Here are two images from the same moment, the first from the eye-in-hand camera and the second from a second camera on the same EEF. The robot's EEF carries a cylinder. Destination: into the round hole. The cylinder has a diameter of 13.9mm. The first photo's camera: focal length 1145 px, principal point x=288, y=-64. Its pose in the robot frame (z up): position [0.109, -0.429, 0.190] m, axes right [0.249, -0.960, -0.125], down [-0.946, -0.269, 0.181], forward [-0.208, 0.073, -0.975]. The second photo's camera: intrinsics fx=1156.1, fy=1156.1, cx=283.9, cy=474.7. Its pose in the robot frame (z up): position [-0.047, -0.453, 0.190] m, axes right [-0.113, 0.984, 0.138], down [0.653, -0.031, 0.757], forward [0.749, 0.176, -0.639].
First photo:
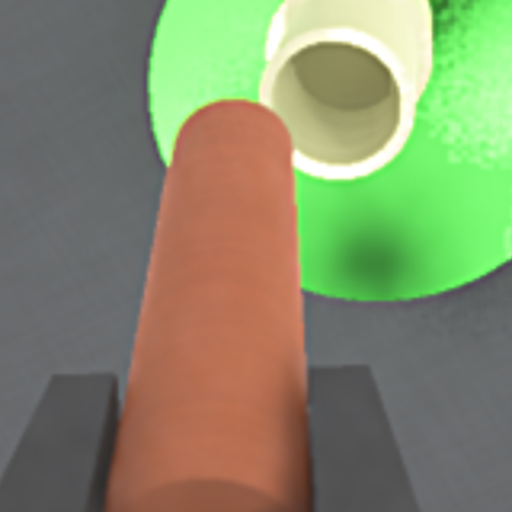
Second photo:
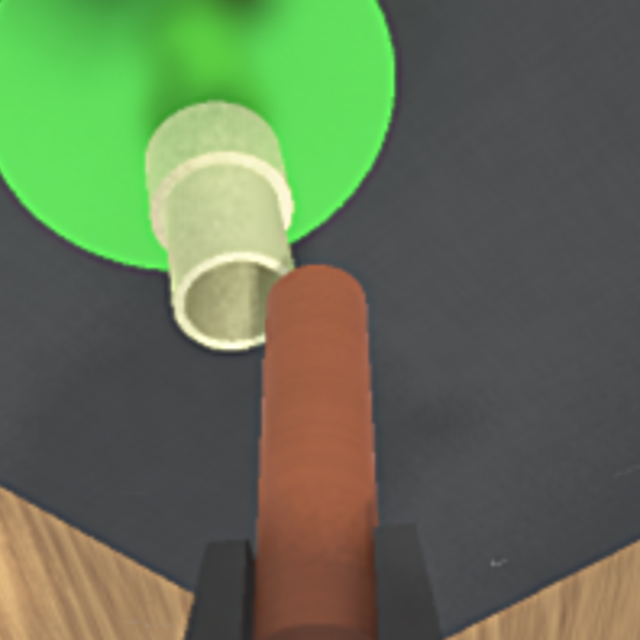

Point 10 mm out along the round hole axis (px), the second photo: x=244, y=349
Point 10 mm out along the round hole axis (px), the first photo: x=328, y=133
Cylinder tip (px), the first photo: x=232, y=154
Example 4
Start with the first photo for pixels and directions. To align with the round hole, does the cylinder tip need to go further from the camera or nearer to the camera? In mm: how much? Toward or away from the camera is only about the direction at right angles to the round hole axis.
Nearer, 7.1 mm
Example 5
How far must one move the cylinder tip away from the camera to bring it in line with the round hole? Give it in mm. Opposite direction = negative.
-7.1
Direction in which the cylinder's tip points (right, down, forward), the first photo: [-0.02, -0.26, 0.97]
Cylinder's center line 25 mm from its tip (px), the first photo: x=224, y=274
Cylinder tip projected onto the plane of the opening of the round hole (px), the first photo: x=244, y=129
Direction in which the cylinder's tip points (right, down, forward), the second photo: [0.01, -0.73, 0.69]
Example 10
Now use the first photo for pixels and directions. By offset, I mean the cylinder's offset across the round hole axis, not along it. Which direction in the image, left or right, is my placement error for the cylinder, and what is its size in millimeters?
Left, 9.1 mm
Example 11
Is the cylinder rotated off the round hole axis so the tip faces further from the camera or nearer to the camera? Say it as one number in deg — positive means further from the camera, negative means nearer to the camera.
-1
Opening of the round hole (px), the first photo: x=335, y=104
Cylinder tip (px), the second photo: x=316, y=305
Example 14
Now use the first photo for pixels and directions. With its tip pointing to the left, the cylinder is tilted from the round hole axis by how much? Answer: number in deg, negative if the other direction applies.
9
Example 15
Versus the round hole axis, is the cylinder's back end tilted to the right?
Yes
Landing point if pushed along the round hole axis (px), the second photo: x=307, y=268
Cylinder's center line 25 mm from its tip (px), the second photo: x=317, y=431
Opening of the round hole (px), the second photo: x=237, y=302
